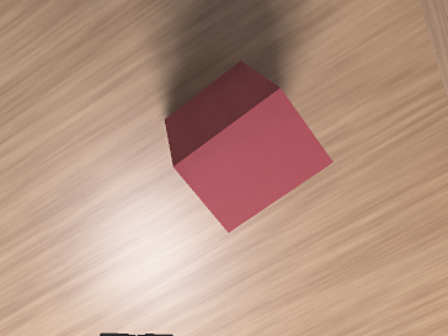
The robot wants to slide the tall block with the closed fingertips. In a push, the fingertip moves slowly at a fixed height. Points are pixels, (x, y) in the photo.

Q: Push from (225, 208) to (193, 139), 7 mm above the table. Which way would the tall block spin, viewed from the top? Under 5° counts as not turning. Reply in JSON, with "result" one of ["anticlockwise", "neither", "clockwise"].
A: {"result": "clockwise"}

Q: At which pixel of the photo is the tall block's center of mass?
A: (235, 137)

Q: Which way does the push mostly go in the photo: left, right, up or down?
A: up
